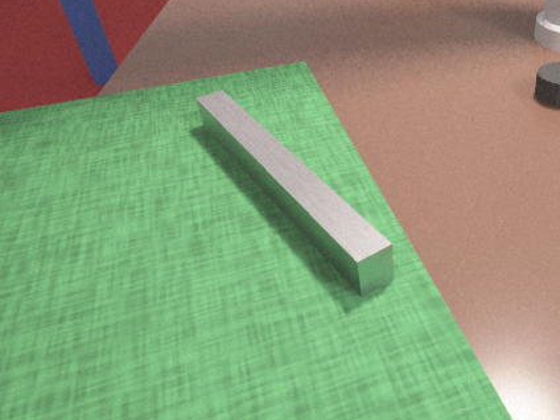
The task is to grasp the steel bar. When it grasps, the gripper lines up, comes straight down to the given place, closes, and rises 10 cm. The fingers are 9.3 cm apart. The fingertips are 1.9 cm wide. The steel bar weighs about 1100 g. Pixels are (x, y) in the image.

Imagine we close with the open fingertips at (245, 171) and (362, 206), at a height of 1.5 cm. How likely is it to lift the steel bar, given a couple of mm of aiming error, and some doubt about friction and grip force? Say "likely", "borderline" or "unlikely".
unlikely
